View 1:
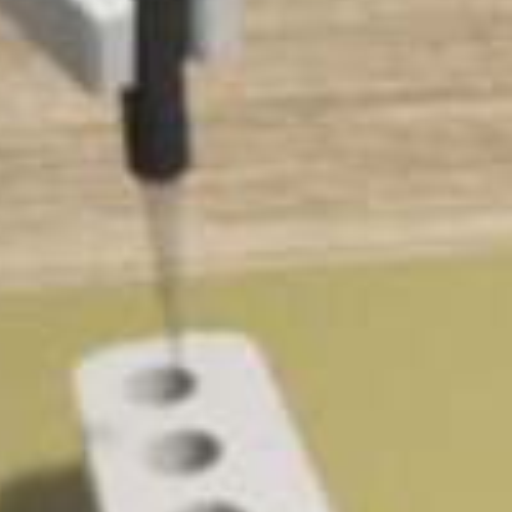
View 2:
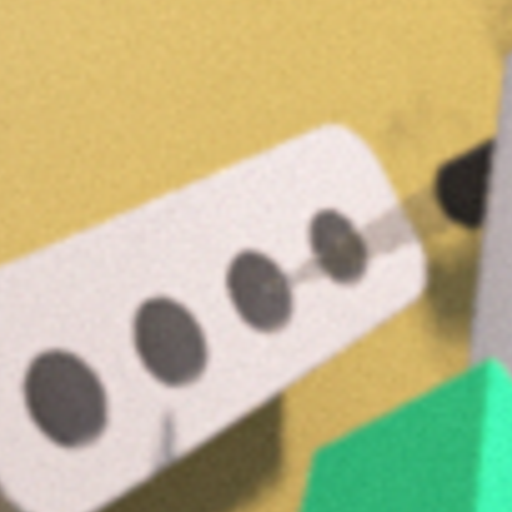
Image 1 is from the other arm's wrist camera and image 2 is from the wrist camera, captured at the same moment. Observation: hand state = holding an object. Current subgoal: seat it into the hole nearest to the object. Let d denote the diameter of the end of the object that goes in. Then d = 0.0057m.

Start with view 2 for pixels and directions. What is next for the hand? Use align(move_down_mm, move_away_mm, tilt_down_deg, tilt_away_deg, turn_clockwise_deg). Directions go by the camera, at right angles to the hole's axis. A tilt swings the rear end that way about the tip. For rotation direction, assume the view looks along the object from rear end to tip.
align(1.1, -1.8, 2, -4, 0)
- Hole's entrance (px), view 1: (180, 452)
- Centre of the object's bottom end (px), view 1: (176, 364)
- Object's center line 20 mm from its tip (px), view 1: (165, 235)
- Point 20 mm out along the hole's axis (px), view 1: (163, 330)
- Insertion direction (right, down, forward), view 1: [0.04, 0.81, 0.59]
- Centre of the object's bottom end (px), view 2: (261, 294)
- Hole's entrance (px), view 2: (170, 342)
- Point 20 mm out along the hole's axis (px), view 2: (281, 296)
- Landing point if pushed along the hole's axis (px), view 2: (176, 330)
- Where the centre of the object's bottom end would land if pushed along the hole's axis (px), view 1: (189, 458)
